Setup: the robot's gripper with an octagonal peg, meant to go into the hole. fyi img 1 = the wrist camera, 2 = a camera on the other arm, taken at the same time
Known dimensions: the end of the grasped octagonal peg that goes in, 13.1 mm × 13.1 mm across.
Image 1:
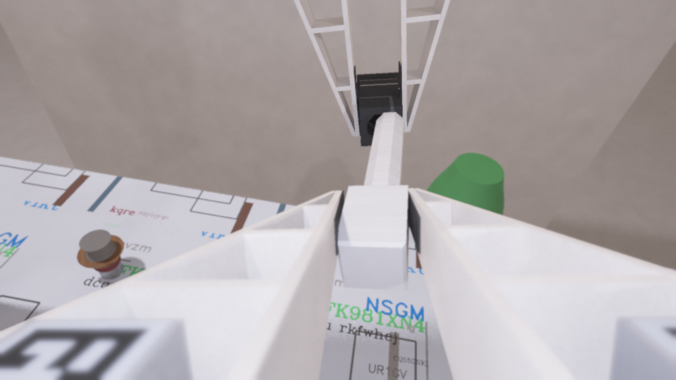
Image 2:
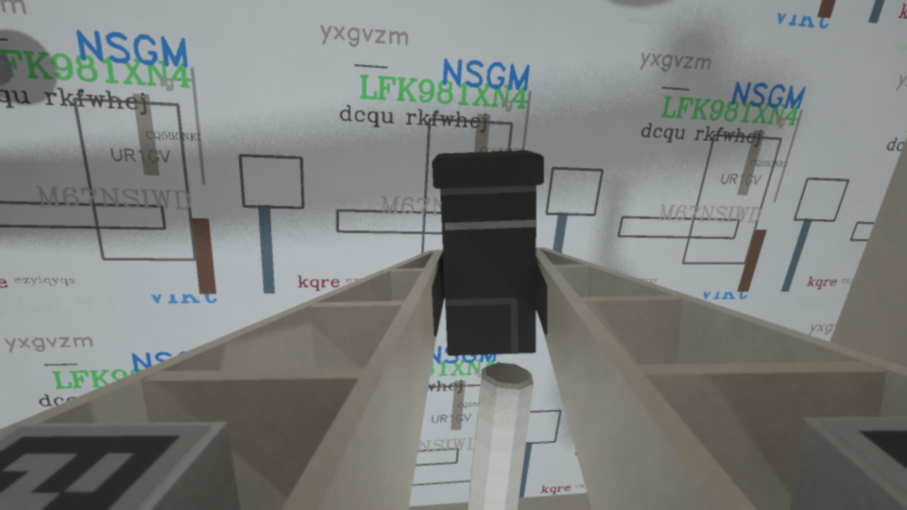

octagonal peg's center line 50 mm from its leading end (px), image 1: (383, 182)
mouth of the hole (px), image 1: (381, 127)
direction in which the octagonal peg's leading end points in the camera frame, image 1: [0.17, -0.59, 0.79]
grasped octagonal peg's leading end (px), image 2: (507, 372)
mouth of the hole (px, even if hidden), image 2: (489, 337)
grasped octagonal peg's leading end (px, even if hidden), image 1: (390, 123)
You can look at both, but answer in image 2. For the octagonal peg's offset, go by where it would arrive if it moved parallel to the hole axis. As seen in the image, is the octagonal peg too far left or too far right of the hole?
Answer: Too far right
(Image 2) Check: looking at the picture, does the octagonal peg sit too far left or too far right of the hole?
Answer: Too far right
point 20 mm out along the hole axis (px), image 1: (382, 146)
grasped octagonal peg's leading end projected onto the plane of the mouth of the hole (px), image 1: (389, 117)
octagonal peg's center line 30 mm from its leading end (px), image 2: (495, 472)
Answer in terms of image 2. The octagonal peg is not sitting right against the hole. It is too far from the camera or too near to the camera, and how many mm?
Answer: Too near to the camera, by 5.0 mm.
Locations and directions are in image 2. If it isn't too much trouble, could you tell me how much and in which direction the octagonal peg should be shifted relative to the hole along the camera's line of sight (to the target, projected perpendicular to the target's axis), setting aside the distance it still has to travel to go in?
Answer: 5.0 mm away from the camera
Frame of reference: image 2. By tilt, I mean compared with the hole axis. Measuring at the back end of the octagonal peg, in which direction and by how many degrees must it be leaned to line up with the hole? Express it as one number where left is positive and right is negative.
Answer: -6.8°
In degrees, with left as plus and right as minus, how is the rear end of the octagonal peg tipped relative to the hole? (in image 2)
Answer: +6.8°
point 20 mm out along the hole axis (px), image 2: (490, 405)
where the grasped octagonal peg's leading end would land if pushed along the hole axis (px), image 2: (507, 345)
